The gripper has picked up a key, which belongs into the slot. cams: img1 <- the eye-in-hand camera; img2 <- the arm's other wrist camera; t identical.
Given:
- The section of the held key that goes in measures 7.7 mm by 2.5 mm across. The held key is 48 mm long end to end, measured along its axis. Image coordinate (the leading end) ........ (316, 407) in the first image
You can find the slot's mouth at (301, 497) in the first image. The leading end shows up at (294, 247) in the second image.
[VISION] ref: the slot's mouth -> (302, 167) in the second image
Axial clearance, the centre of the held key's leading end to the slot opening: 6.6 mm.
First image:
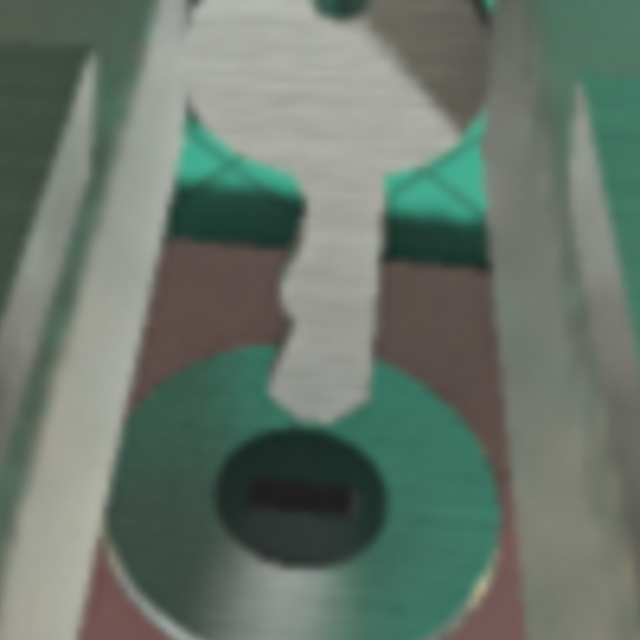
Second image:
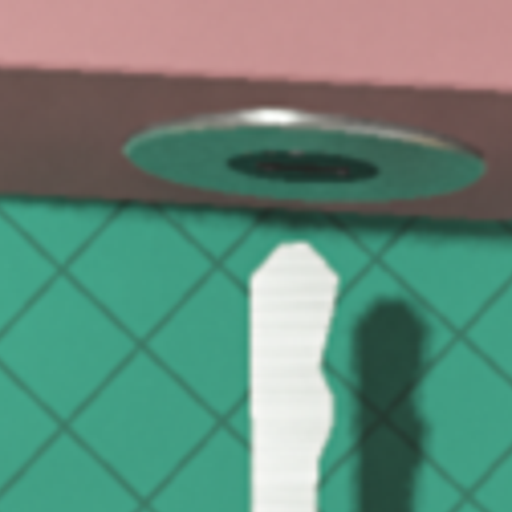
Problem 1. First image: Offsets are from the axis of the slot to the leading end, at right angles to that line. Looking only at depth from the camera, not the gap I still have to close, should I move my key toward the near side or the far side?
Toward the near side.
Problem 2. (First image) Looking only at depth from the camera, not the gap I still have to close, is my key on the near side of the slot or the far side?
It's on the far side.
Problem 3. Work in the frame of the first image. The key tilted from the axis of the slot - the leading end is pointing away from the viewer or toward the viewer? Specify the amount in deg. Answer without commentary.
Away, 1°
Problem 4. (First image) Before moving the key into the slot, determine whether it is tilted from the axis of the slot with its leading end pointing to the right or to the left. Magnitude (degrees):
Right, 4°
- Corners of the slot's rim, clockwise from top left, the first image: (250, 476), (354, 486), (353, 518), (247, 508)
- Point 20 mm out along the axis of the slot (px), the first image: (330, 327)
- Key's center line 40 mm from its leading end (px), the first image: (338, 26)
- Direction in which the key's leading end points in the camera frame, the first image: [-0.07, 0.76, 0.64]
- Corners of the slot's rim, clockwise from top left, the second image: (256, 161), (349, 166), (348, 173), (256, 168)
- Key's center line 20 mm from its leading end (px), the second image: (297, 470)
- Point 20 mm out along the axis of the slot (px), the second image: (288, 393)
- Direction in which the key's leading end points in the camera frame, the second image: [0.00, -0.99, 0.13]
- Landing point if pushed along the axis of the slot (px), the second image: (299, 175)
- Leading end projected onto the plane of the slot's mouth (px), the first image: (307, 461)
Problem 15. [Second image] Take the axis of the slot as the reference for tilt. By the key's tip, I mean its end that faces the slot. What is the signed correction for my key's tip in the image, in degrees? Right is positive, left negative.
4°
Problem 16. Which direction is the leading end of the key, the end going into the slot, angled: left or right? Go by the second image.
left
